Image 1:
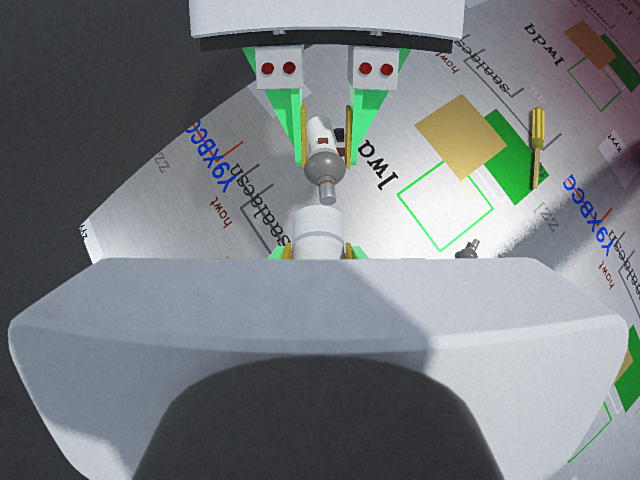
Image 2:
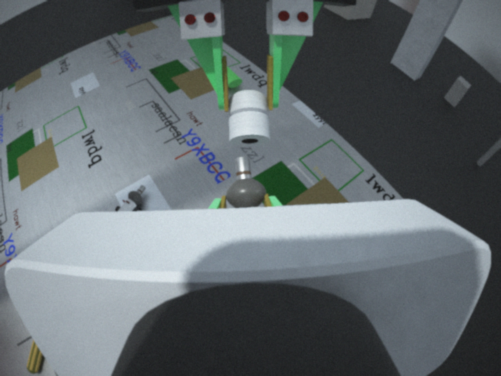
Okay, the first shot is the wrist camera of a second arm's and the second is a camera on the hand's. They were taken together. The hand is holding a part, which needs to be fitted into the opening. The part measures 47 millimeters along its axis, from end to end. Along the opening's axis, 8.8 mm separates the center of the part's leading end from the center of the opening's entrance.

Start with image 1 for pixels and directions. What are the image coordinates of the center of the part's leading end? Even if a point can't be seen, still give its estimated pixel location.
(328, 200)
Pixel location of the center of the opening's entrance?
(318, 220)
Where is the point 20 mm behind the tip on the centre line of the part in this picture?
(324, 165)
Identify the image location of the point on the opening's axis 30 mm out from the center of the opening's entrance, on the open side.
(318, 165)
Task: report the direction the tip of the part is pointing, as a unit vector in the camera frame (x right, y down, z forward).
[0.07, 0.87, -0.49]
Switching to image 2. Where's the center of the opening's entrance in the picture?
(249, 141)
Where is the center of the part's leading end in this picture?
(242, 158)
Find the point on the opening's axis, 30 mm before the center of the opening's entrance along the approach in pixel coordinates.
(252, 203)
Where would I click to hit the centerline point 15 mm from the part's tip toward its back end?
(245, 189)
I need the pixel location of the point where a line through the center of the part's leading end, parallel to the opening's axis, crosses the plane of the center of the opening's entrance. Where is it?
(241, 140)
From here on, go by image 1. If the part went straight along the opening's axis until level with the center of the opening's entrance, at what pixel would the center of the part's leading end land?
(328, 218)
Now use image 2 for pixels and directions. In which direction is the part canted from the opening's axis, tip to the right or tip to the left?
left
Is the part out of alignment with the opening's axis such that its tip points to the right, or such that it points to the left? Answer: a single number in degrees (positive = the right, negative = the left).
-4
